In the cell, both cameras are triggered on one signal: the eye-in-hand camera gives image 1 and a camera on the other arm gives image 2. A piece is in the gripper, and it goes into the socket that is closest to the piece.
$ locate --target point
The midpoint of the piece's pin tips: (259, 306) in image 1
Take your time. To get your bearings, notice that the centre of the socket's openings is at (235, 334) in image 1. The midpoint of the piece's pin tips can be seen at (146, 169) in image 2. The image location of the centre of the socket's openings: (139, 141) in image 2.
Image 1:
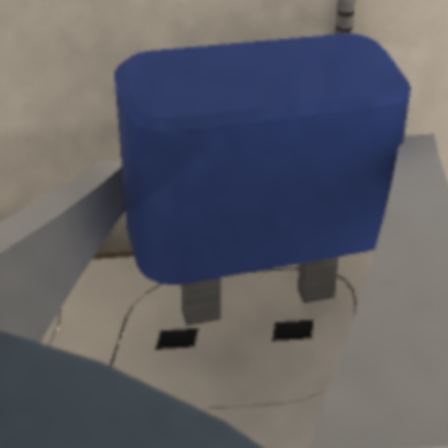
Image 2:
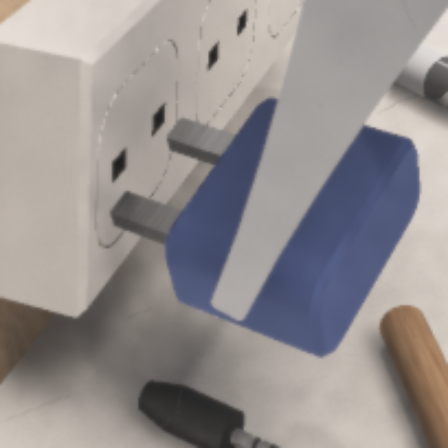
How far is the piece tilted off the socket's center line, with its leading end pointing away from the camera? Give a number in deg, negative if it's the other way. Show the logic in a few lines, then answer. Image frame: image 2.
If it were straight, the piece would be seen about 72° from end-on
It's seen about 62° from end-on
Its rear end leans 72 - 62 = 10° toward the camera, so its leading end points away from the camera
=> 10
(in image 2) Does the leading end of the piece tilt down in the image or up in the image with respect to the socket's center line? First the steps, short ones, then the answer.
Leading end at (146, 169)
50 mm back along its center line: (368, 246)
If it were straight, that would be at (385, 224)
The difference has a component of 23.9 px down in the image
At about 5.26 px/mm, that's 23.9 / 5.26 = 4.5 mm
Its rear end leans asin(4.5 / 50) = 5° that way, so its leading end points up in the image
=> up
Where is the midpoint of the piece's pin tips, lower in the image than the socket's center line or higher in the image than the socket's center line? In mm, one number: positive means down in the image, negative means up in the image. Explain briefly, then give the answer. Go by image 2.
Leading end at (146, 169), socket at (139, 141)
Gap along the axis ≈ 3.7 mm
Pushed straight in, it lands at (129, 165)
Its miss has a component of 25.7 px down in the image
Scale that way ≈ 4.82 px/mm
Offset = 25.7 / 4.82 = 5.3 mm
=> 5.3
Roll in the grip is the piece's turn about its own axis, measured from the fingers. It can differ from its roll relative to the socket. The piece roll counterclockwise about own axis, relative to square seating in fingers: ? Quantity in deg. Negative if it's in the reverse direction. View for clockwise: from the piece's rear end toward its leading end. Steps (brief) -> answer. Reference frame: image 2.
Across its leading end, its midline runs from (109, 218) to (181, 123)
Square in the fingers, that would run from (107, 198) to (183, 143)
So it's rolled about 22° counterclockwise
=> 22
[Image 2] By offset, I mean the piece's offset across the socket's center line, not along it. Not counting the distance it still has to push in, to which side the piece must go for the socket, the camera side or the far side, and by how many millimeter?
To the far side, 2.7 mm.
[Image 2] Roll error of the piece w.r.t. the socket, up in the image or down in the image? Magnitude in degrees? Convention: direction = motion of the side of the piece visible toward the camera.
down, 22°
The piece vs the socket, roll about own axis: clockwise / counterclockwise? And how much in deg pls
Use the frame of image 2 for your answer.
counterclockwise, 22°
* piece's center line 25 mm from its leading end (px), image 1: (262, 202)
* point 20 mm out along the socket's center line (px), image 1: (212, 253)
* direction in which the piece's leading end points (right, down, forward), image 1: [-0.12, 0.78, 0.61]
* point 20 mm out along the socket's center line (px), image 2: (230, 161)
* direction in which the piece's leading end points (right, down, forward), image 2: [-0.83, -0.24, 0.50]
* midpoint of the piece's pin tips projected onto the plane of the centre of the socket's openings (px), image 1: (263, 320)
